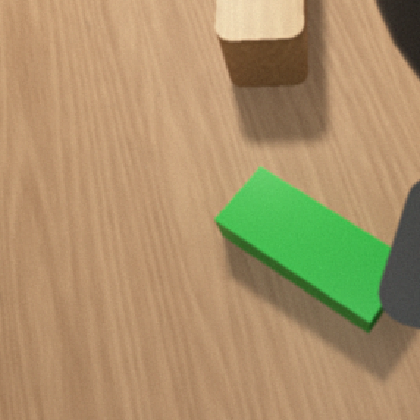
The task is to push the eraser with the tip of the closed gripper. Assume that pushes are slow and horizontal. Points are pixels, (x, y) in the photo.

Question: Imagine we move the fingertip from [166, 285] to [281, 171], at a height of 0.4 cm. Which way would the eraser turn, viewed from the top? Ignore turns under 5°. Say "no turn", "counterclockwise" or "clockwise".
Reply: clockwise
